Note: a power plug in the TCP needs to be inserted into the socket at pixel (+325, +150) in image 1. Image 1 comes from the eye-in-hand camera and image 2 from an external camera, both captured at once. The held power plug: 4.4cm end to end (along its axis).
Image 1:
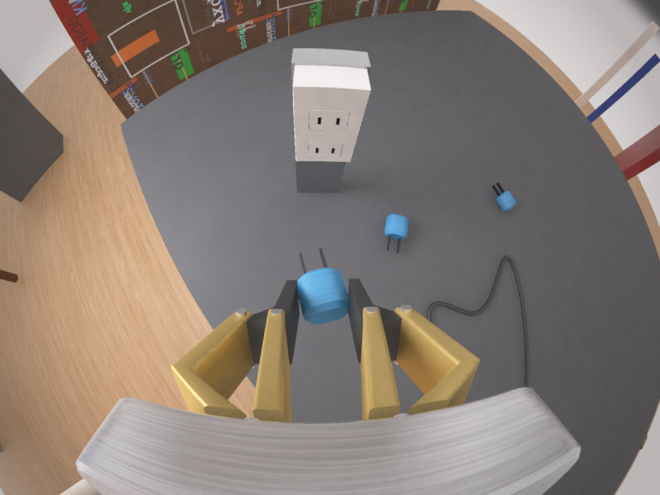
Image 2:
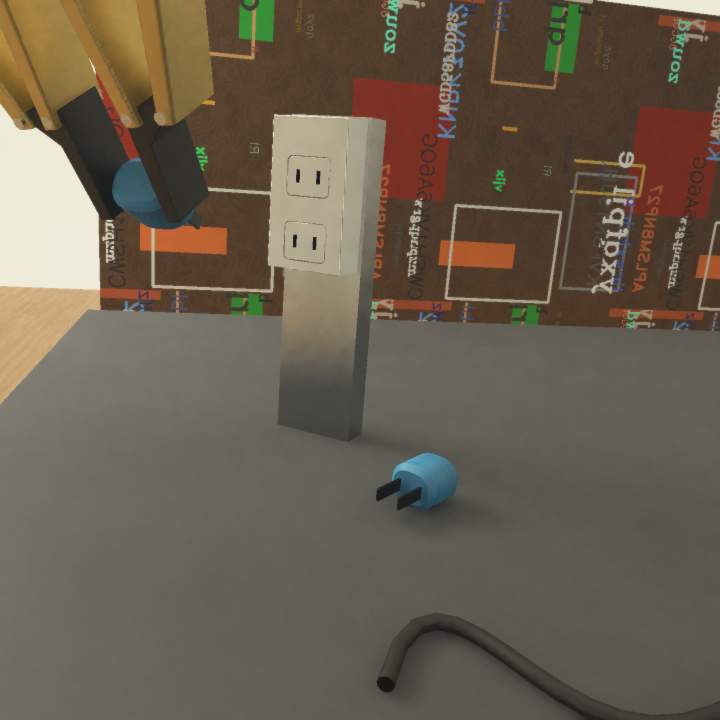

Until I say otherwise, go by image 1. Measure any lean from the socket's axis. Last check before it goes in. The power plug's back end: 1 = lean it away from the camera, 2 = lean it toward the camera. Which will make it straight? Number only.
1
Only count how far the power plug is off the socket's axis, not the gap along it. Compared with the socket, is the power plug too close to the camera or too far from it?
Too close
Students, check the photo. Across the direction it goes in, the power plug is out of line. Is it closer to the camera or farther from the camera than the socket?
Closer
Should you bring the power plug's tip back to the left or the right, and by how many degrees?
The right, 13°
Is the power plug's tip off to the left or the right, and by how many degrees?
The left, 13°
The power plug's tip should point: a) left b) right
b
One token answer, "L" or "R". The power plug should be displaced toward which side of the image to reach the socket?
R
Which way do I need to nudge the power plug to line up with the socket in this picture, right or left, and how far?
Right, 11 mm
